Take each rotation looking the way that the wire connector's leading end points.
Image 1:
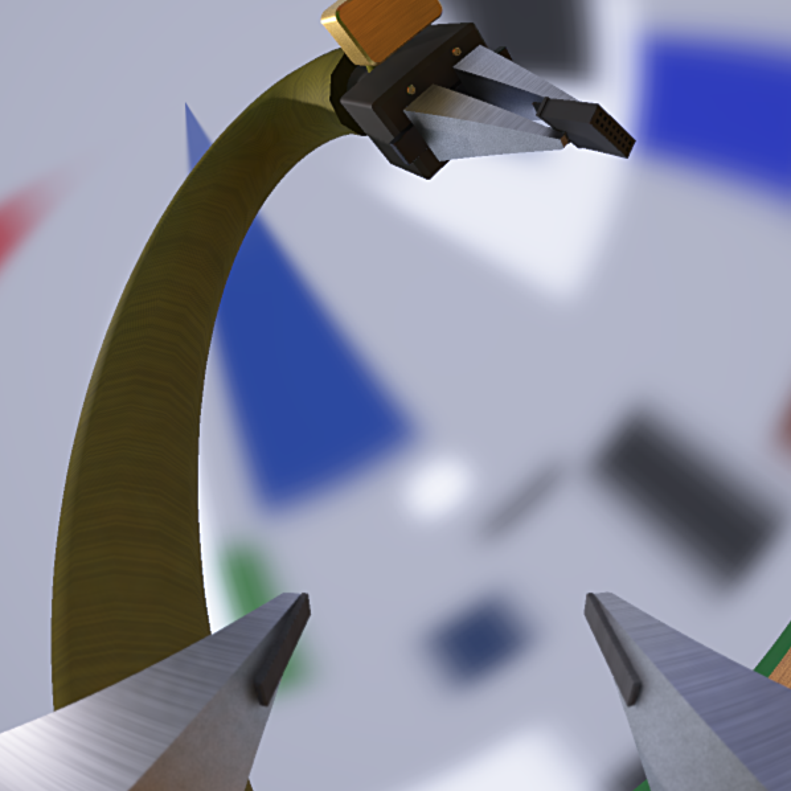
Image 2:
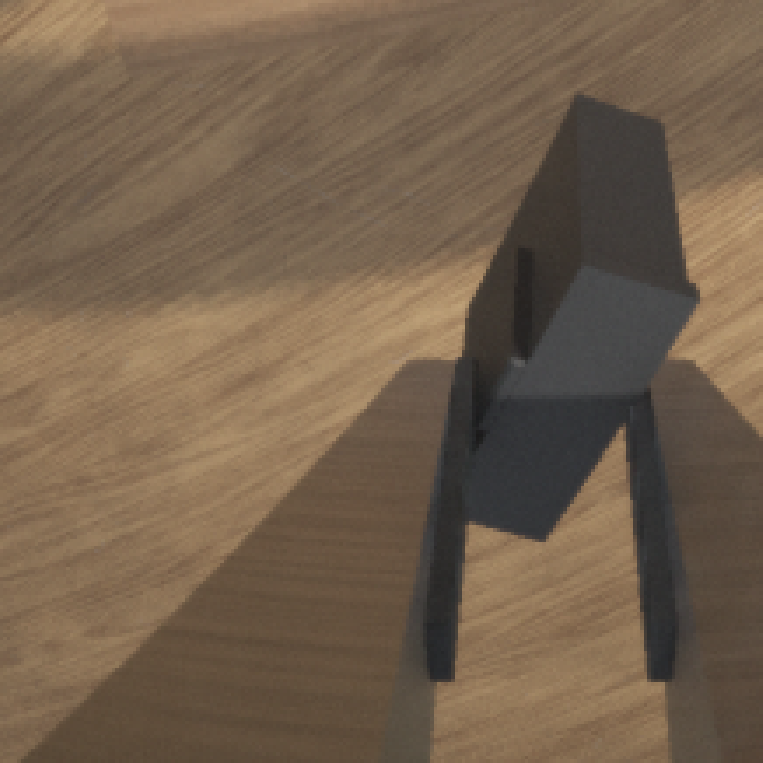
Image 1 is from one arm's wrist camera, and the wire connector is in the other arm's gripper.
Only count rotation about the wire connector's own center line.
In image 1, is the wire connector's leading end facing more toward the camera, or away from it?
Toward
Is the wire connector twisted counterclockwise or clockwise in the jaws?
Clockwise
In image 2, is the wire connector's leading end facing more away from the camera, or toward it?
Away
